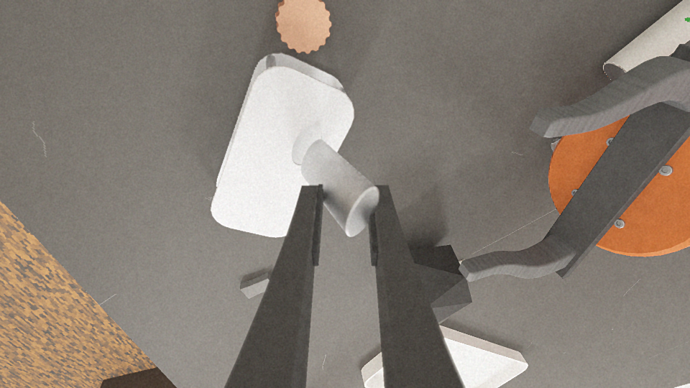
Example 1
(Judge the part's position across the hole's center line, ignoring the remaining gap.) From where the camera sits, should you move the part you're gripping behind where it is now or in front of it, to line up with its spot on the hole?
In front
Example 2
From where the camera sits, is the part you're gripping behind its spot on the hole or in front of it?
Behind
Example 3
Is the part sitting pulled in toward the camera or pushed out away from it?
Pushed out away from the camera, 4.1 mm.
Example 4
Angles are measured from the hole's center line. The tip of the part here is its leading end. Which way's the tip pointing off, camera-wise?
Away from the camera.
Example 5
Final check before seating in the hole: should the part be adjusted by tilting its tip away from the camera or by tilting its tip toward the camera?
It should be adjusted by tilting its tip 4° toward the camera.
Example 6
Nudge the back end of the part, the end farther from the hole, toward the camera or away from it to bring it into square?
Away from it
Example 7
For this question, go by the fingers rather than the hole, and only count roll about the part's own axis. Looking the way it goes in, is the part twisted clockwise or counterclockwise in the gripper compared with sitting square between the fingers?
It's twisted clockwise in the gripper.
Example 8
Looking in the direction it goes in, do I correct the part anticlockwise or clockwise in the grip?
anticlockwise
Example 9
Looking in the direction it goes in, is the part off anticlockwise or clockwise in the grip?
clockwise
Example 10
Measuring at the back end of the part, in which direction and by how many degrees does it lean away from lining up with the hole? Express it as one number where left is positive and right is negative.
-14°
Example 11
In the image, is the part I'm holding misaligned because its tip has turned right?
No
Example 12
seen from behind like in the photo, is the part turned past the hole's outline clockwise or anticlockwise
clockwise
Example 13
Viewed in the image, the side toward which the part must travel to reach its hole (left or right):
Left
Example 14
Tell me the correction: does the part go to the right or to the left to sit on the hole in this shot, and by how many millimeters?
To the left, 1.6 millimeters
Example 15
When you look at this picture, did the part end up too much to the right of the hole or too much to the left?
right
